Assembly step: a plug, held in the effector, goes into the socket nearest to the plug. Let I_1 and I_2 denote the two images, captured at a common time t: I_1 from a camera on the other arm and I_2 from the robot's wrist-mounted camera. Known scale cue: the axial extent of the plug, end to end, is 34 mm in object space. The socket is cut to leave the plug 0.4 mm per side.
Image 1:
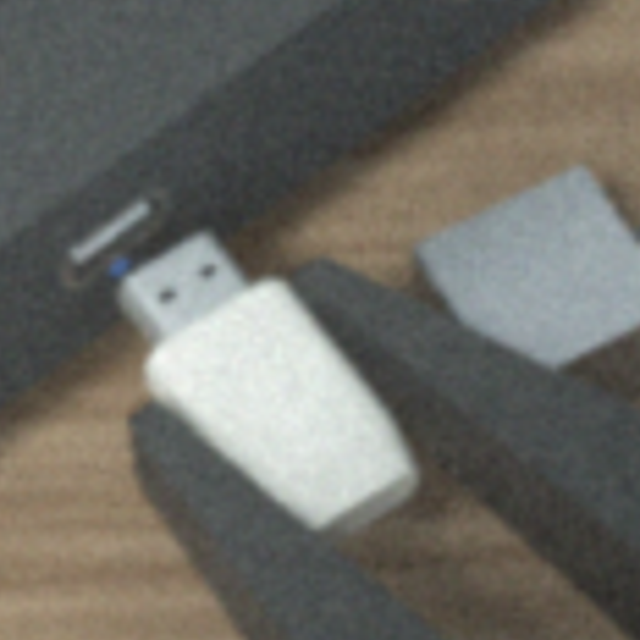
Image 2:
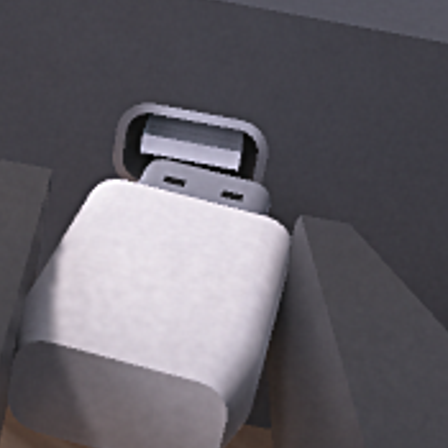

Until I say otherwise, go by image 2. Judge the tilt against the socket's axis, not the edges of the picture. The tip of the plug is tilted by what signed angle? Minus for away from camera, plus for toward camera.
+2°
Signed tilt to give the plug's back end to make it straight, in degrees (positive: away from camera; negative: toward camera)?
-2°
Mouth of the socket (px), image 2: (189, 155)
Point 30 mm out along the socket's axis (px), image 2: (153, 309)
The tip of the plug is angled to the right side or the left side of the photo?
It is angled to the right side.
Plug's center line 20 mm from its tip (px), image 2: (158, 306)
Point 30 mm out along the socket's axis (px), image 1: (306, 436)
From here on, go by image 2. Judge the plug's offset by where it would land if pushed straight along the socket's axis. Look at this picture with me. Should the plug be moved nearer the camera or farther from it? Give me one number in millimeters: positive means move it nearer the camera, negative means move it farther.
+1.8 mm
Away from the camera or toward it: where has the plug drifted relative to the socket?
Away from it
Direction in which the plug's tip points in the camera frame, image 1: [-0.60, -0.74, 0.32]
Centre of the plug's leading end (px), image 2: (205, 199)
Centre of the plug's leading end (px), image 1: (164, 267)
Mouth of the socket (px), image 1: (115, 237)
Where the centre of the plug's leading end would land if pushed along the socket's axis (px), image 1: (132, 234)
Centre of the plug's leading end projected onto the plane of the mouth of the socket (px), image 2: (209, 177)
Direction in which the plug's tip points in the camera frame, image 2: [0.20, -0.47, 0.86]
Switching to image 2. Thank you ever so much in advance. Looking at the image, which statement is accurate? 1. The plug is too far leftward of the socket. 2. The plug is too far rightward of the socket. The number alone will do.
2
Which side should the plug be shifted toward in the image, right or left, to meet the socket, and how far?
Left, 2.2 mm
